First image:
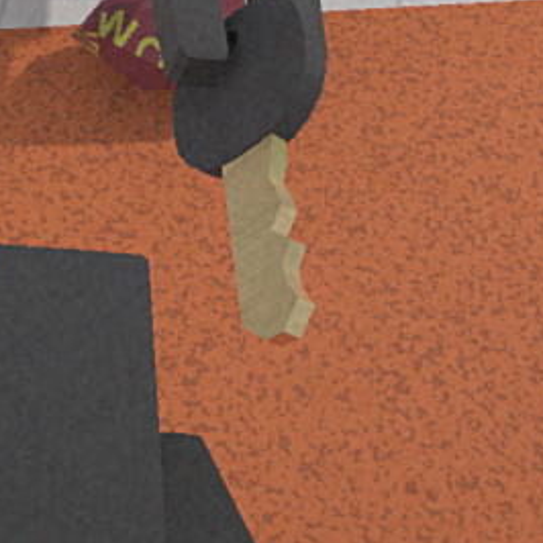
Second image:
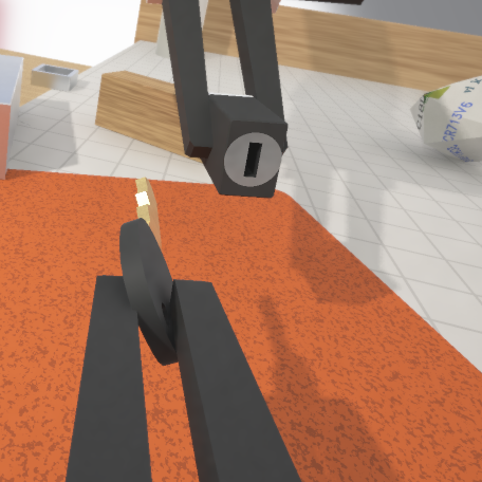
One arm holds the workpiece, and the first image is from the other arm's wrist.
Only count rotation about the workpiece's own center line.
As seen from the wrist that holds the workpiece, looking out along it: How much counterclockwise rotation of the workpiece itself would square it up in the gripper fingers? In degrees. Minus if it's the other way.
-27.3
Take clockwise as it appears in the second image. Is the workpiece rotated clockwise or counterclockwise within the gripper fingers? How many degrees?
27.3° counterclockwise
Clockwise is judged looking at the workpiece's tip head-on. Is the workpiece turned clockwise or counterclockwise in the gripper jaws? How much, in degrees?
27.3° clockwise
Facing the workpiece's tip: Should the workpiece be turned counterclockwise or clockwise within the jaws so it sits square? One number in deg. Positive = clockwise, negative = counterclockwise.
-27.3
